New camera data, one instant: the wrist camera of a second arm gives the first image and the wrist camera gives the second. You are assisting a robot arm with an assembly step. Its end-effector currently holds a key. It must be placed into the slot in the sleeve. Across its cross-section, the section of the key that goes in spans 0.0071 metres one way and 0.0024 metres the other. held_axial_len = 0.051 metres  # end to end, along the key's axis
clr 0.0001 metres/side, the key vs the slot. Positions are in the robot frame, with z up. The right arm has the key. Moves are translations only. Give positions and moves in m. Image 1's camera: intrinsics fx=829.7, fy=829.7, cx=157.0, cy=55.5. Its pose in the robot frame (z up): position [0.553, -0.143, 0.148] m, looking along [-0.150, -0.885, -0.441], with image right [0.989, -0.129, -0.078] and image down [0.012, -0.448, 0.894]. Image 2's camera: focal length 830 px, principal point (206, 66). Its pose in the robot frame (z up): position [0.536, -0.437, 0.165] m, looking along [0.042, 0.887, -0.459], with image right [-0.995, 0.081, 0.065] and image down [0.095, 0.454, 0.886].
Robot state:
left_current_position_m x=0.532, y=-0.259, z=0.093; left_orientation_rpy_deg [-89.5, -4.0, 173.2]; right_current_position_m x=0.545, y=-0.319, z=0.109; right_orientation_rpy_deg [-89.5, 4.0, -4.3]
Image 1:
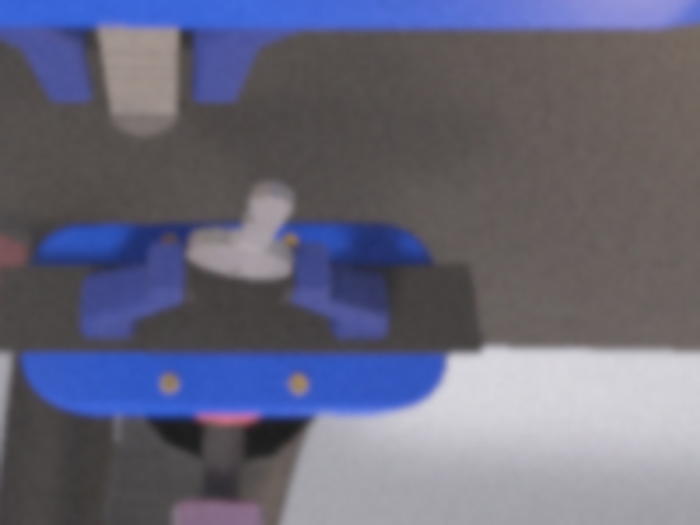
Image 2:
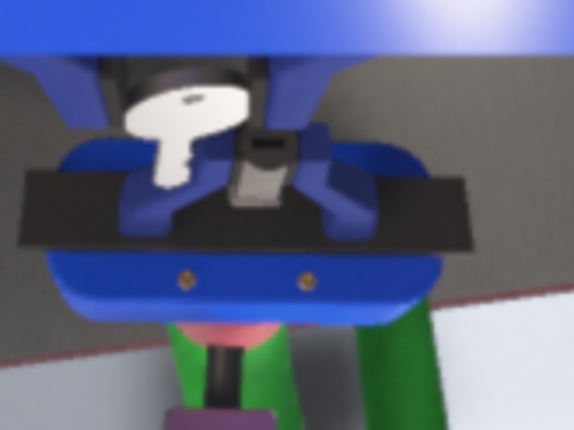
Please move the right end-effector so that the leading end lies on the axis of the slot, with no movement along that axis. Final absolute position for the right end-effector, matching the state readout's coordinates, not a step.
x=0.523, y=-0.316, z=0.098
